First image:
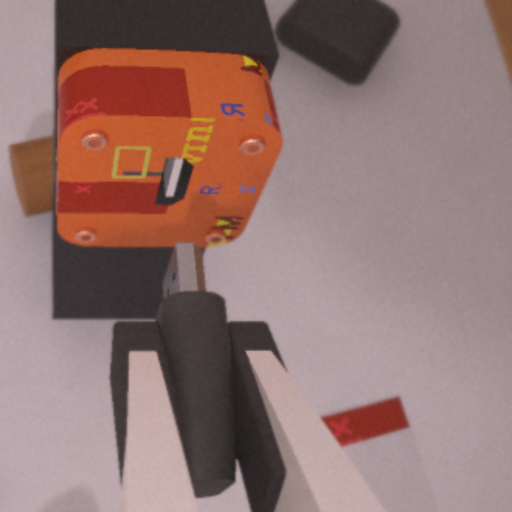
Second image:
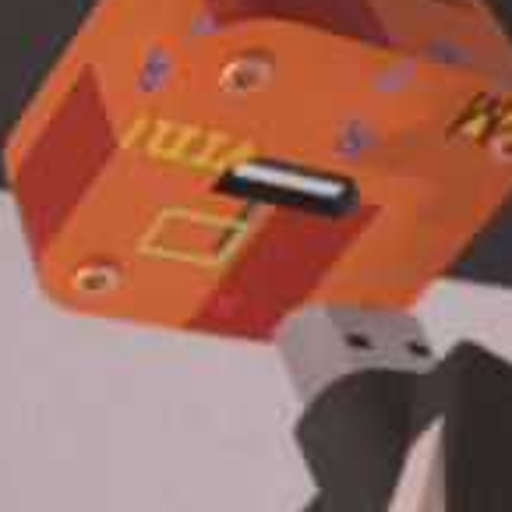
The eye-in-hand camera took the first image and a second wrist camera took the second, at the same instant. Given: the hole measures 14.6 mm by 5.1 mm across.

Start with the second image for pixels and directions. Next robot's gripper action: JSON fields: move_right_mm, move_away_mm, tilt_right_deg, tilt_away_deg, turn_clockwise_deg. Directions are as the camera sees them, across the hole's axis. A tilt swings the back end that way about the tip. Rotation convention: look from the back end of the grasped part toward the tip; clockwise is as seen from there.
{"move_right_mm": 0.1, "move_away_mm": 0.2, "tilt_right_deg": 0, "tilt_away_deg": 0, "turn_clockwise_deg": 0}
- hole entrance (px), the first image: (174, 182)
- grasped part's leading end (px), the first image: (182, 262)
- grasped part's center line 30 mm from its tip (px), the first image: (196, 444)
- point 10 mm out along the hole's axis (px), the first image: (179, 232)
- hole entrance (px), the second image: (292, 186)
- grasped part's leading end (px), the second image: (354, 323)
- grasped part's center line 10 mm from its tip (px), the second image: (400, 419)
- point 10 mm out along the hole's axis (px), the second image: (331, 271)
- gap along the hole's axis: 15.7 mm
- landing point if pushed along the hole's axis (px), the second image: (290, 186)
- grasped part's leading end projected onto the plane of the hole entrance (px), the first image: (174, 182)
